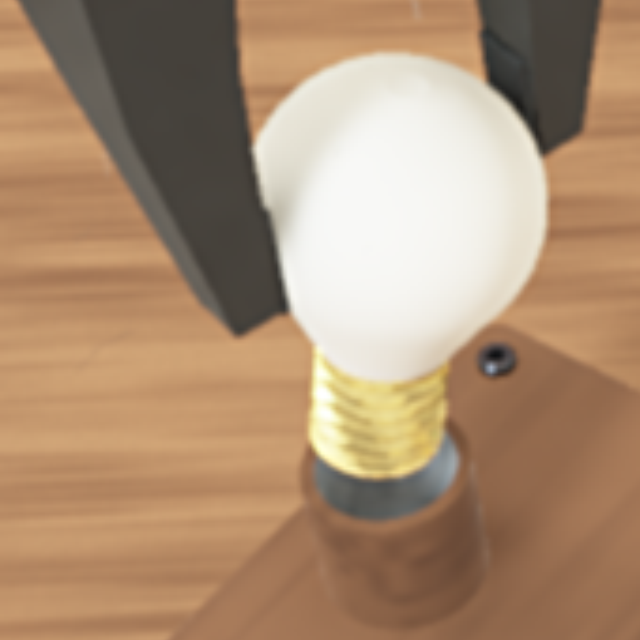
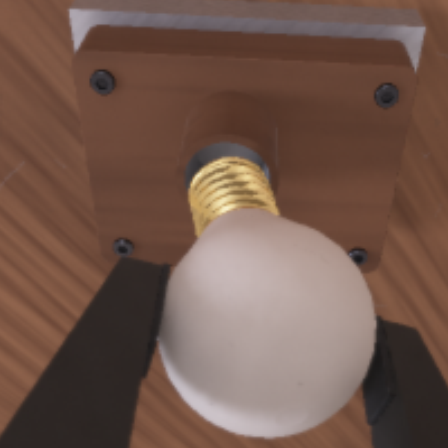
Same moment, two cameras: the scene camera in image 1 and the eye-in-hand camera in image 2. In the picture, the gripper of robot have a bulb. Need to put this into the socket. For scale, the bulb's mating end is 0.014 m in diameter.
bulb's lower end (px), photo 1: x=376, y=436
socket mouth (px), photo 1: x=385, y=466
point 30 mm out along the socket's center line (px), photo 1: x=345, y=273
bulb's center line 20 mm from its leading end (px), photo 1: x=388, y=292
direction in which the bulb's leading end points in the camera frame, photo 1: [-0.18, 0.75, 0.64]
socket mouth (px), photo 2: x=227, y=180
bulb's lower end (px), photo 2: x=228, y=188
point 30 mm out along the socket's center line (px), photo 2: x=217, y=294
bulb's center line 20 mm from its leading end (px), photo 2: x=250, y=269
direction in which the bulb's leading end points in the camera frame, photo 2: [-0.21, -0.71, 0.67]
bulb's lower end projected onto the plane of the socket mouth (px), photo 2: x=229, y=176
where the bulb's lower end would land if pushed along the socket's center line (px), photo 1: x=381, y=460
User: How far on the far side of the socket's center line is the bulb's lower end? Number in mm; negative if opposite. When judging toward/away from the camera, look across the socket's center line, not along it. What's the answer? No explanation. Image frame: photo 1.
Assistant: 1
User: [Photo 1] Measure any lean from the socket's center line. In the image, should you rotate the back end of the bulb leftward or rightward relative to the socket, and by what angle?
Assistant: Leftward, 12°
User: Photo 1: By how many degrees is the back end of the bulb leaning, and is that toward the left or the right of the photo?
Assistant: 12°, toward the right.
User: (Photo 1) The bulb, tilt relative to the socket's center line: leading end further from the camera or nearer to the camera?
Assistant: nearer
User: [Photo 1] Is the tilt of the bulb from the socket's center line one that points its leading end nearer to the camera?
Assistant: yes
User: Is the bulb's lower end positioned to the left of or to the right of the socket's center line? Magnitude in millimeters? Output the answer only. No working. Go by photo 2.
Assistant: 0 mm
